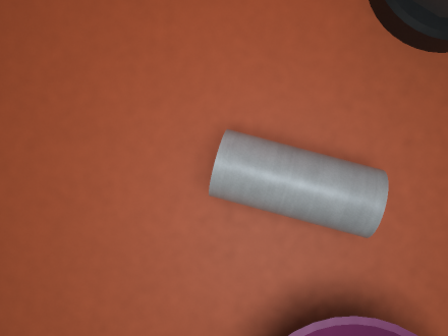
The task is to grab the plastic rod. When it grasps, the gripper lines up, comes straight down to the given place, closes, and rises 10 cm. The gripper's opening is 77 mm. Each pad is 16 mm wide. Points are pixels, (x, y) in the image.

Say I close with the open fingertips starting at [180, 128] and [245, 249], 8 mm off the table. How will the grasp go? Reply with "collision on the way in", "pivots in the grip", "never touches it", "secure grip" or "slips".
slips
